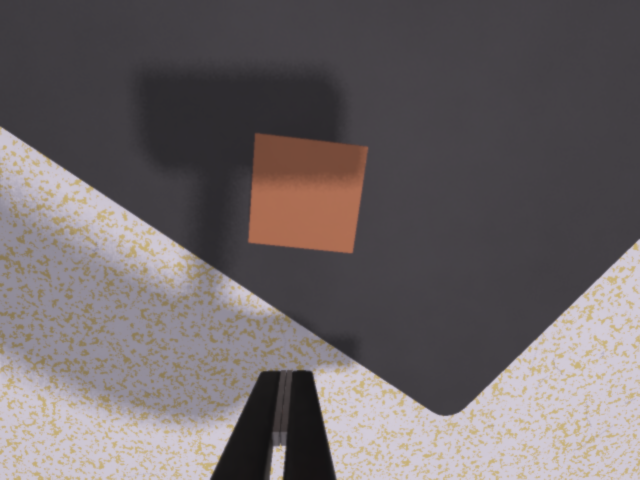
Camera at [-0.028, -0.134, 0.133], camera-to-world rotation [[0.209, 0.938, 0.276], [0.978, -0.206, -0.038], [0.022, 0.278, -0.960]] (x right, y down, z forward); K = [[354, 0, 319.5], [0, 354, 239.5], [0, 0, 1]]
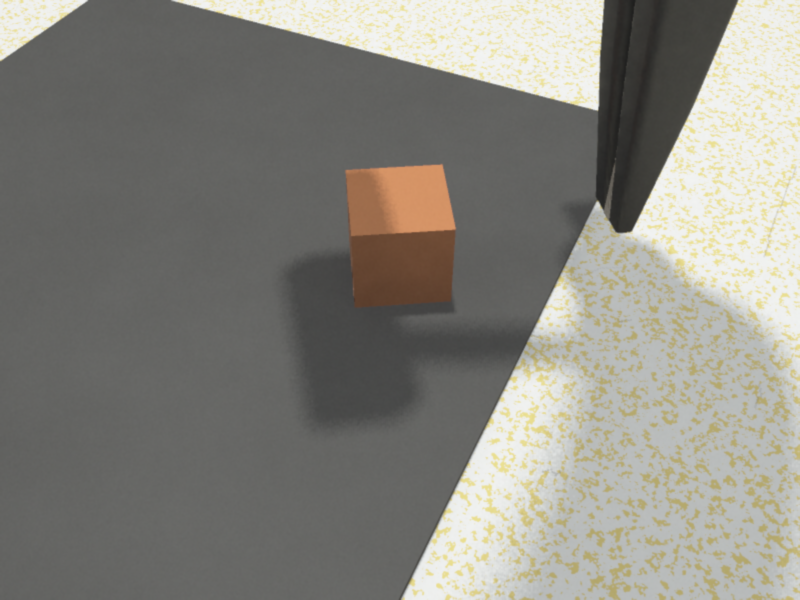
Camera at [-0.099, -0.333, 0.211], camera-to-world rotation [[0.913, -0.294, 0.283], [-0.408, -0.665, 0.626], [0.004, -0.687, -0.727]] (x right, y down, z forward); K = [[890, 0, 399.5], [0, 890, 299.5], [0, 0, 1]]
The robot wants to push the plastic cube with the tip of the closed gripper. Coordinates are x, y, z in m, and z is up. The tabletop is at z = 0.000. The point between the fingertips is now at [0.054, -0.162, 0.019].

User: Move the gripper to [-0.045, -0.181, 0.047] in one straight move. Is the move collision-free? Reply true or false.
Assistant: true

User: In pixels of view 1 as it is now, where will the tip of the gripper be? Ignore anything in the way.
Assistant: [94, 104]

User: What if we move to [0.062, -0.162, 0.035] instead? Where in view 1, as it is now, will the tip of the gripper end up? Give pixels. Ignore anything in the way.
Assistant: [288, 426]

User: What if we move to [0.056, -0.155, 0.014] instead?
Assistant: [306, 368]
